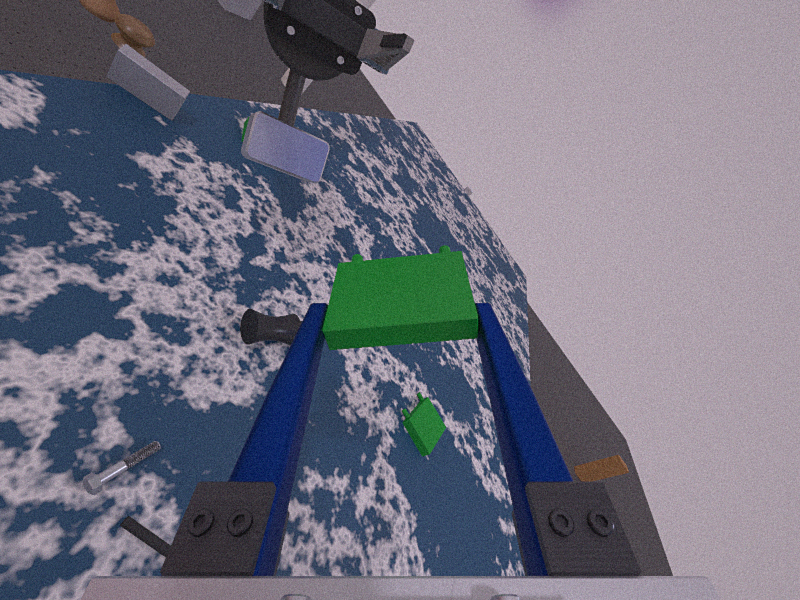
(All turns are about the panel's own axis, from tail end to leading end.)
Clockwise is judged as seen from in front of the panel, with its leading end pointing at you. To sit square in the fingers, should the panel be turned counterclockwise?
Yes
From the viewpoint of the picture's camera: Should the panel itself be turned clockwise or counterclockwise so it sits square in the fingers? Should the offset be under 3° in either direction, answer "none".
Clockwise
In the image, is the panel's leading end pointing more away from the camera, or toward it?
Away
